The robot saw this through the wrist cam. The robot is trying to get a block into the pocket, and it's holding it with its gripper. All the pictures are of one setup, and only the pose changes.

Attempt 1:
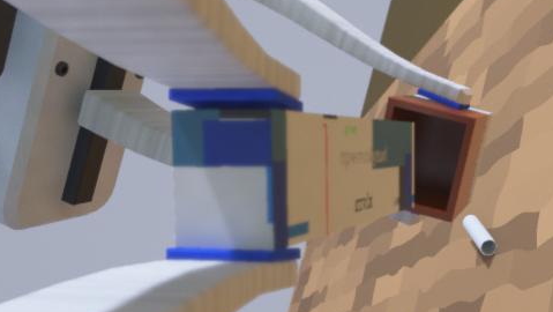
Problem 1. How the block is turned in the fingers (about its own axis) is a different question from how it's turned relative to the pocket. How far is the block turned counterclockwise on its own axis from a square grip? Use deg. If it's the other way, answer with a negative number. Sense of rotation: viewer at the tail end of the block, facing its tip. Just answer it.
-1
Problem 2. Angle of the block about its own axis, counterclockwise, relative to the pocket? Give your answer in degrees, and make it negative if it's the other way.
14
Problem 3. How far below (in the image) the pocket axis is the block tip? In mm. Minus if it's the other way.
-1.1
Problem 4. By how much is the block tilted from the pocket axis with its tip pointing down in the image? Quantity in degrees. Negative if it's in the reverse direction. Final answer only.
4
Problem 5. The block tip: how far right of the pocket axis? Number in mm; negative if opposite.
-4.9
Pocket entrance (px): (419, 160)

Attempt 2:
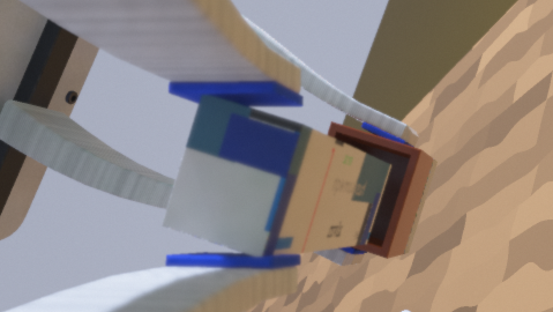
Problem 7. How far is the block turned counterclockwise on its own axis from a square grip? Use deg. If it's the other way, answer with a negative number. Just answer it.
-17
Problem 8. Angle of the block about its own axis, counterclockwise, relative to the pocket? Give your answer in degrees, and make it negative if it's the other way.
0
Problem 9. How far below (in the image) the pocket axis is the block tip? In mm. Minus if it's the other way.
1.8
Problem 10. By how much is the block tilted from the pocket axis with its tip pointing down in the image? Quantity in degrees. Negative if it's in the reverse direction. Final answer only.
0
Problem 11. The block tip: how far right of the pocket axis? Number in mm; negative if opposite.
-0.6
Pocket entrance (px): (358, 189)
